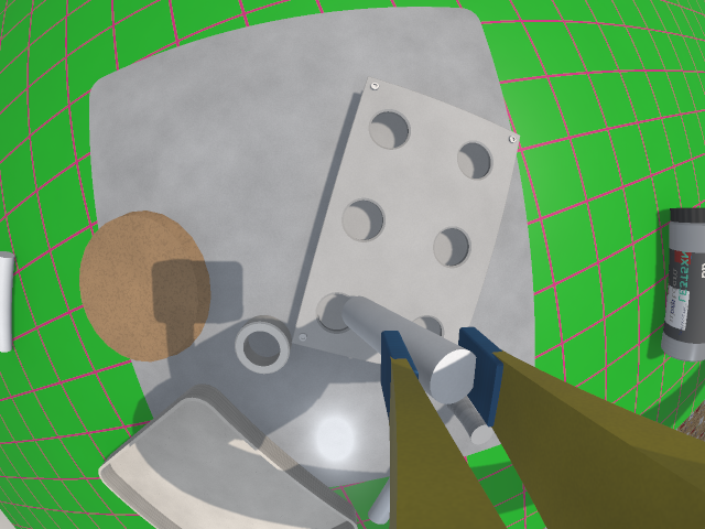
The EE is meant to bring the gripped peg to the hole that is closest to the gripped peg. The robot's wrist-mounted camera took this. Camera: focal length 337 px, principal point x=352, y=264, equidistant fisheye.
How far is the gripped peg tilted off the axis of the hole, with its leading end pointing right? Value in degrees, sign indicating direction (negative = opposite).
-14
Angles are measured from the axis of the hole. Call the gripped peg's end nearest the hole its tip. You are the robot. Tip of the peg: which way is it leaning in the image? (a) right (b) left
b
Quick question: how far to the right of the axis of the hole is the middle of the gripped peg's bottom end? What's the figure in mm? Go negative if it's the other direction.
11.1
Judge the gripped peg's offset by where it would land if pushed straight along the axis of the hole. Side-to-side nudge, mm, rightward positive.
-11.1 mm
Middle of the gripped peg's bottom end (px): x=358, y=312
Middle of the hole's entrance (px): x=337, y=313
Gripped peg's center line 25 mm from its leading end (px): x=376, y=325
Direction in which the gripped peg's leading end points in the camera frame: [-0.32, -0.09, 0.94]
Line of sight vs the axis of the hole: 15°
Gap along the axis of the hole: 9.1 mm
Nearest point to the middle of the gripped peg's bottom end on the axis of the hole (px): x=337, y=317
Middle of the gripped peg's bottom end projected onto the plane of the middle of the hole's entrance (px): x=356, y=308
